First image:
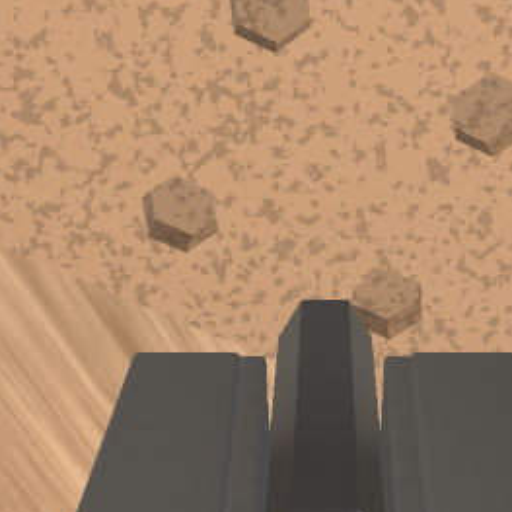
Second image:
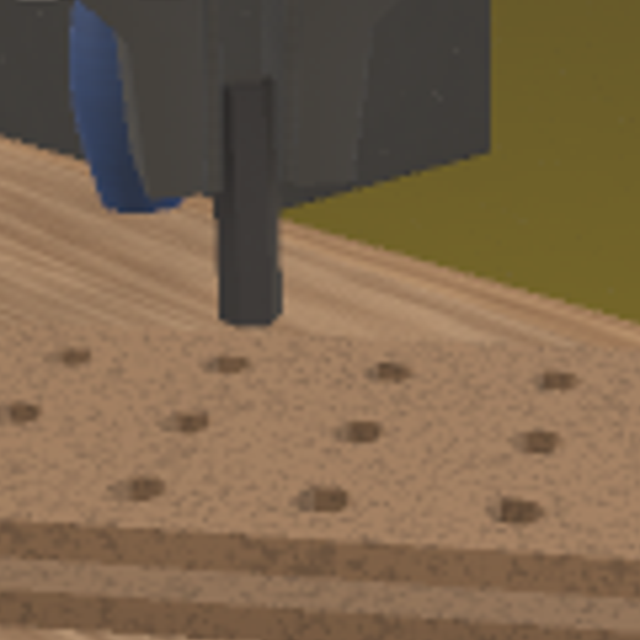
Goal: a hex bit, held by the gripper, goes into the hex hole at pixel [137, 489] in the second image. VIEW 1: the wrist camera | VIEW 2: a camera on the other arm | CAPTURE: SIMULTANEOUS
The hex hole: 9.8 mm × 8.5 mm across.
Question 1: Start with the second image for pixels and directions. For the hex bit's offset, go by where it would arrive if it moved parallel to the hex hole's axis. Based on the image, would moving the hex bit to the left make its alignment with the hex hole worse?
No

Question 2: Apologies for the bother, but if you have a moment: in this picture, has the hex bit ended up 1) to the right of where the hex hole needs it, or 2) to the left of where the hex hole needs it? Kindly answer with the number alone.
1

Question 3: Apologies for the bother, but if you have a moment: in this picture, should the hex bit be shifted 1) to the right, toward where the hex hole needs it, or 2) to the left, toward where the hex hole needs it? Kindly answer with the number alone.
2
